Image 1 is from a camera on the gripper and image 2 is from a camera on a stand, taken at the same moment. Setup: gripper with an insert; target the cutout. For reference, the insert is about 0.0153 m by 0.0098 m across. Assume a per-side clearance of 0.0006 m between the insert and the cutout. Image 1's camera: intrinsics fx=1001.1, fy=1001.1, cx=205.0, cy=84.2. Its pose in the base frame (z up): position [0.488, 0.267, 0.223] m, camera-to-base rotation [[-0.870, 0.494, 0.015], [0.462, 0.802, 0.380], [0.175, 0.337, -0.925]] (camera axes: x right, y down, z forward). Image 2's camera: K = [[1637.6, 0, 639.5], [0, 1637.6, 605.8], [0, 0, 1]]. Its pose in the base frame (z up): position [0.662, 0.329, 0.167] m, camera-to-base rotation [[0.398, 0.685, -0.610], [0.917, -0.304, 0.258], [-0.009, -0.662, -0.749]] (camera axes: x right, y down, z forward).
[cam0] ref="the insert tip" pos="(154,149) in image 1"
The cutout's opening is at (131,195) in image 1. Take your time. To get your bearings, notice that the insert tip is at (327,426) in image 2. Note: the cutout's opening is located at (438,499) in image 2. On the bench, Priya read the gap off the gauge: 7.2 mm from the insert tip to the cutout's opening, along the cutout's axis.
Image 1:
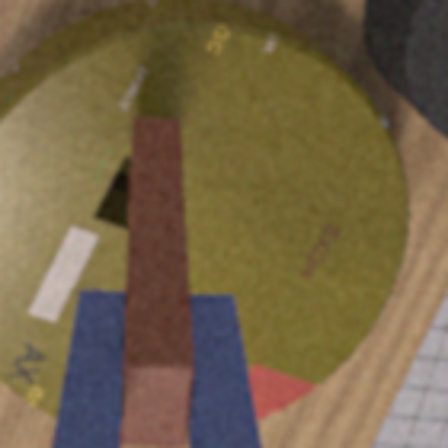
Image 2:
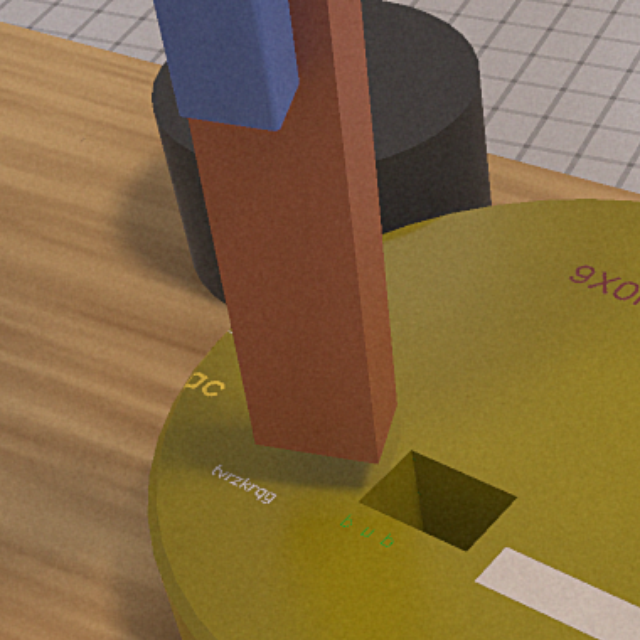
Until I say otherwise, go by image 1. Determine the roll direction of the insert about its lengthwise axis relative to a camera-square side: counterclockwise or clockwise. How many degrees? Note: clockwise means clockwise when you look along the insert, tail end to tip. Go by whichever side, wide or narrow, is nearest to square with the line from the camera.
4° clockwise
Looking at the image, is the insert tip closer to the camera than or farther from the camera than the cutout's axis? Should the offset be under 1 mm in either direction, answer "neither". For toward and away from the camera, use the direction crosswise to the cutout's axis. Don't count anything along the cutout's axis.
closer
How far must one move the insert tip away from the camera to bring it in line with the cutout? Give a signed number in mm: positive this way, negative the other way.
12.5
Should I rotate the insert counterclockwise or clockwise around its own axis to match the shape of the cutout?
clockwise
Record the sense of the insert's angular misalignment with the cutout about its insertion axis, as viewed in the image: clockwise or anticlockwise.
anticlockwise
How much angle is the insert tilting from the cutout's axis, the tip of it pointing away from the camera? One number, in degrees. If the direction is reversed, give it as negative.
-3
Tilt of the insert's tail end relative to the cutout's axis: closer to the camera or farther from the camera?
farther
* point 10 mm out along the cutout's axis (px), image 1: (136,215)
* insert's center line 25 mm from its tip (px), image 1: (154,212)
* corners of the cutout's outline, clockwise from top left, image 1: (124,154), (169,172), (137,234), (92,218)
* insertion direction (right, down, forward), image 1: [-0.18, -0.34, 0.93]
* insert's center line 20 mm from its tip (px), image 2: (310,313)
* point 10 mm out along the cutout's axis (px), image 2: (429,440)
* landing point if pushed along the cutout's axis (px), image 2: (336,468)
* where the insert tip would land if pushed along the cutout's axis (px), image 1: (150,136)
